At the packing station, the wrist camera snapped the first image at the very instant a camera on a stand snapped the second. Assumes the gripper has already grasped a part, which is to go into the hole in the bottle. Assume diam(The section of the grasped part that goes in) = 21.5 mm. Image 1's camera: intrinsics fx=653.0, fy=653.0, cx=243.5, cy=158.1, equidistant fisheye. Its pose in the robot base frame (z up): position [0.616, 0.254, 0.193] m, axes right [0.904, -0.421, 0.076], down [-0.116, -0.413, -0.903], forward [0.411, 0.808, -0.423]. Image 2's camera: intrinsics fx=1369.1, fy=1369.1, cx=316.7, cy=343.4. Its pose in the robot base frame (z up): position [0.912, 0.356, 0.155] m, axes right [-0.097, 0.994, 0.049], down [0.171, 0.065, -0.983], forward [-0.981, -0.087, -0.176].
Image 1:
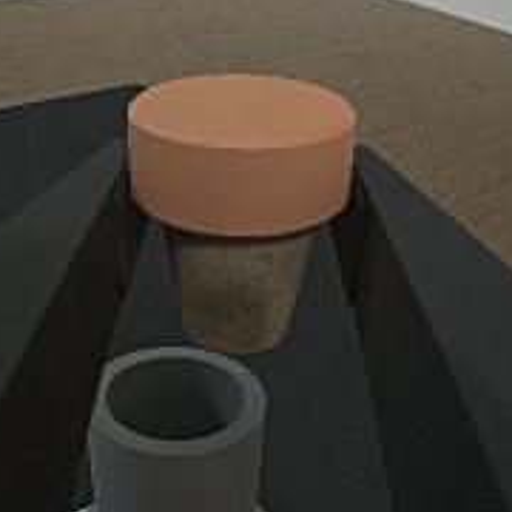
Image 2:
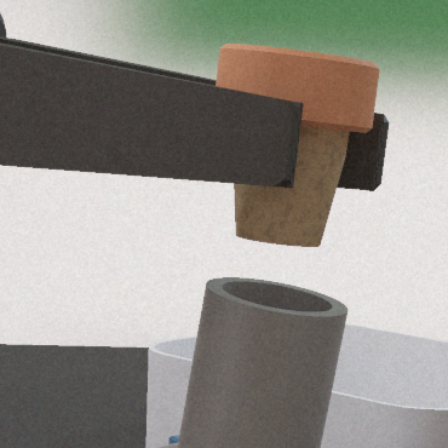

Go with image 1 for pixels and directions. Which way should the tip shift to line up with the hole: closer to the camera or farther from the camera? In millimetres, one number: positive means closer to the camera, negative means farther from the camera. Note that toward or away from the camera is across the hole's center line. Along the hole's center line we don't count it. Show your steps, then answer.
Image 1: tip at (236, 321), hole at (175, 395)
Image 2: tip at (278, 240), hole at (277, 296)
Let g be the gap along the axis, d the offset away from image 1's camera, and s the offset to the right in image 1
s ≈ 9.2 mm
In image 1 it looks 11.6 mm out along the axis: 0.79 g + 0.61 d - 0.03 s = 11.6
In image 2 it looks -1.8 mm across the axis (right is positive): 0.87 d - 0.49 s = -1.8
Solving: g = 12.6 mm, d = 3.1 mm
So: +3.1
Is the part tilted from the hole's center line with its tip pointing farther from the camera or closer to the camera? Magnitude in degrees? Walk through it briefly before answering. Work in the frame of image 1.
If it were straight, the part would be seen about 59° from end-on
It's seen about 54° from end-on
Its tail end leans 59 - 54 = 5° closer to the camera, so its tip points farther from the camera
So: Farther, 5 degrees
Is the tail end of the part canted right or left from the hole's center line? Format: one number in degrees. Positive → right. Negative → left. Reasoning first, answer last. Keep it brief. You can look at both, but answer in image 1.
Tip at (236, 321)
30 mm back along its center line: (241, 138)
If it were straight, that would be at (247, 132)
The difference has a component of 6.7 px left
At about 7.33 px/mm, that's 6.7 / 7.33 = 0.9 mm
Its tail end leans asin(0.9 / 30) = 2° that way, so its tip points right
So: -2
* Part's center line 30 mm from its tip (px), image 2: (297, 82)
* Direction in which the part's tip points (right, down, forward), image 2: [-0.12, 0.98, 0.16]
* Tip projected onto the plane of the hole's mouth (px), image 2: (266, 304)
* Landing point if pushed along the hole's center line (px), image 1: (232, 386)
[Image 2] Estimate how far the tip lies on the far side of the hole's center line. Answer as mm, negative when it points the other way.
-9.5
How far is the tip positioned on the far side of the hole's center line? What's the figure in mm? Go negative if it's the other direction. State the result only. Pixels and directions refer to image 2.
-9.5
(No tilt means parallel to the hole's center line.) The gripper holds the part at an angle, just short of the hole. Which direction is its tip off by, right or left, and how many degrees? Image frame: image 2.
Right, 4 degrees
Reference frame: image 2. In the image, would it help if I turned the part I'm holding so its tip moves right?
No
